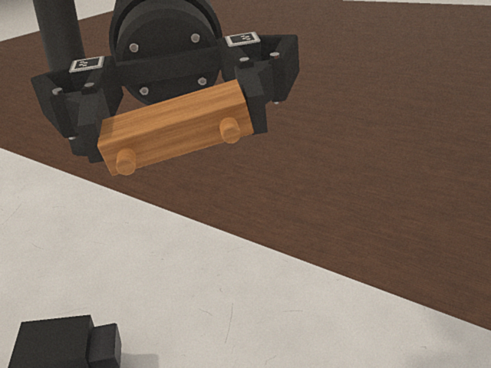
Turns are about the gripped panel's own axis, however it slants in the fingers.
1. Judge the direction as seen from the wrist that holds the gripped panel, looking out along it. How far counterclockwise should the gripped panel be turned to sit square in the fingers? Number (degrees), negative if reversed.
8
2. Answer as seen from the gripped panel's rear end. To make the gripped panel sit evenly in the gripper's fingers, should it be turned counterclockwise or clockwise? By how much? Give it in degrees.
Counterclockwise, 8°
